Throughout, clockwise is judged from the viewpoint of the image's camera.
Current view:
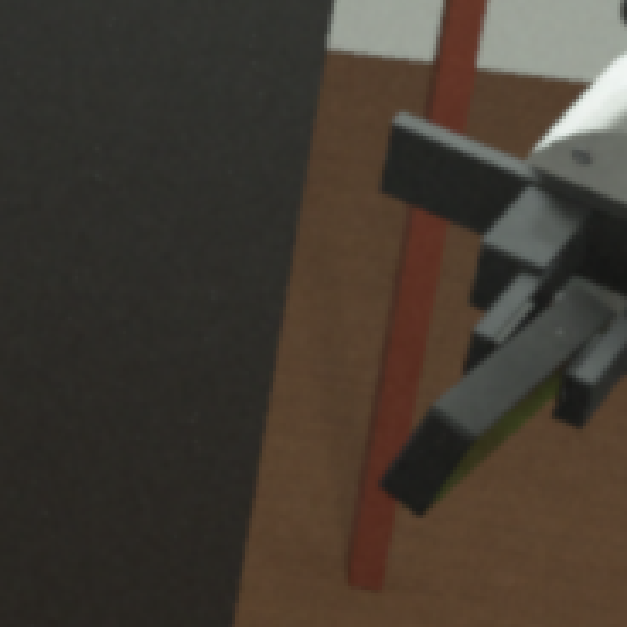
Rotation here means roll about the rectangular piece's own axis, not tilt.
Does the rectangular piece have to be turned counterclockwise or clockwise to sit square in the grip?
Counterclockwise
